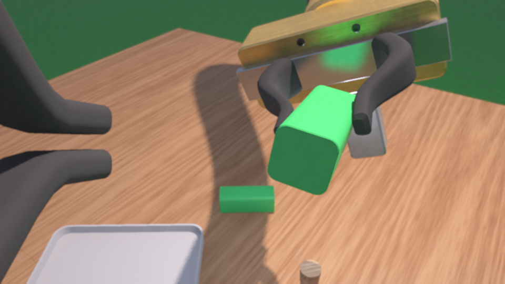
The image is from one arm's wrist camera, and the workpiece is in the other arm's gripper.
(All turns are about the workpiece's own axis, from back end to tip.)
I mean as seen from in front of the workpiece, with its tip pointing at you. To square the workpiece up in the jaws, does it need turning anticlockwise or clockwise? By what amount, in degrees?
Anticlockwise, 28.1 deg

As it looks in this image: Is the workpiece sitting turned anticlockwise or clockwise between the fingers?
Clockwise

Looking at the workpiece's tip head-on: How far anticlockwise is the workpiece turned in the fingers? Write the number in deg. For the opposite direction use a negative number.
-28.1
